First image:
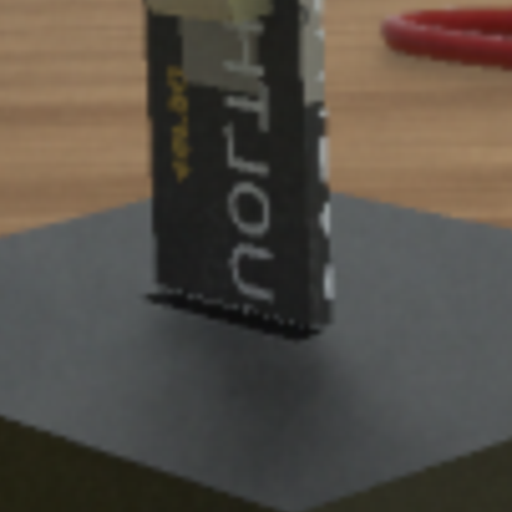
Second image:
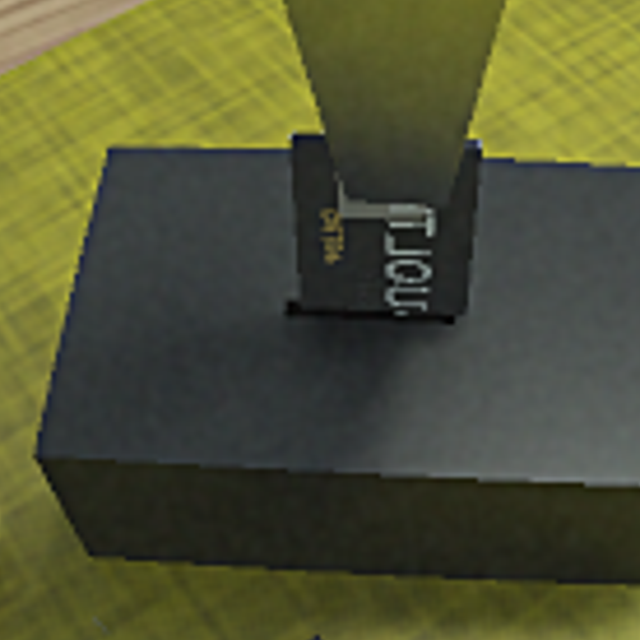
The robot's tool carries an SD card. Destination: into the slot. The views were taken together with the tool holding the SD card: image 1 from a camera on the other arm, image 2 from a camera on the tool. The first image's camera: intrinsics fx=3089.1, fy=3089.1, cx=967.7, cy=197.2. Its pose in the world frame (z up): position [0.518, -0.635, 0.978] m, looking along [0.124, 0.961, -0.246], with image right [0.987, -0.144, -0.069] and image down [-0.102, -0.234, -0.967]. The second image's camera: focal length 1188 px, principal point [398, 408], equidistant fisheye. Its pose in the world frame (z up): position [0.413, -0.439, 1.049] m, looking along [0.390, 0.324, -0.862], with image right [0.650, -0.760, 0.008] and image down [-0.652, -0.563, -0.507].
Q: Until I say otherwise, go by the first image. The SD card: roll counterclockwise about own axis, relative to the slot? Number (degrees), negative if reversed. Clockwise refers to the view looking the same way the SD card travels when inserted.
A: 0

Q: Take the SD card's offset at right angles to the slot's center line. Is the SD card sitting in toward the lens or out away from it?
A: in

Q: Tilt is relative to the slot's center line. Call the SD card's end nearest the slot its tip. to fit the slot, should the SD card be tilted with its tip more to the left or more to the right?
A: right

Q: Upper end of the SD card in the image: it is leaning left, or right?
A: right

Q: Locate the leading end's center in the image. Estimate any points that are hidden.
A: [241, 304]

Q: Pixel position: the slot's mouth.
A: [229, 315]

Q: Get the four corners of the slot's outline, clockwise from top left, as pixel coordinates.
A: [136, 298], [166, 289], [327, 332], [296, 342]

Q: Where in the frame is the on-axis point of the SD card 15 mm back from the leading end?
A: [235, 132]

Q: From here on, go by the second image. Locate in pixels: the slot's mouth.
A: [369, 311]

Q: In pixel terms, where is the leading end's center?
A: [383, 306]

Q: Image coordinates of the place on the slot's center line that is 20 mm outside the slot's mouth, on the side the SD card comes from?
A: [368, 224]

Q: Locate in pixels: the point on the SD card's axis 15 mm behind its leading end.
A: [384, 233]

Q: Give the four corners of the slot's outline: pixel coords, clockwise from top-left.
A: [285, 299], [455, 306], [455, 324], [283, 316]

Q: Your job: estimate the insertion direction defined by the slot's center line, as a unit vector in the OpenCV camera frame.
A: [-0.01, 0.51, 0.86]

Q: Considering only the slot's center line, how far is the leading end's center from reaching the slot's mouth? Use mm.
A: 1 mm

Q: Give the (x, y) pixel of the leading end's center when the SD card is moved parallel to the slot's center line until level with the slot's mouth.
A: [383, 311]

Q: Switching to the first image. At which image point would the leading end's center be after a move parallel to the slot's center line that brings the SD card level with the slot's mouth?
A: [243, 318]

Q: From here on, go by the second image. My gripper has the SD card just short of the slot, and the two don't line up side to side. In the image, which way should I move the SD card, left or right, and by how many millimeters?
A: Left, 2 mm

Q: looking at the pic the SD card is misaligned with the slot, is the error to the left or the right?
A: to the right

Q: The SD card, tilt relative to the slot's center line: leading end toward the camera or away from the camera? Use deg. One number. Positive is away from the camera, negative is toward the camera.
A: -6

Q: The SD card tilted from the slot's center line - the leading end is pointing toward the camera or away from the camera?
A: toward
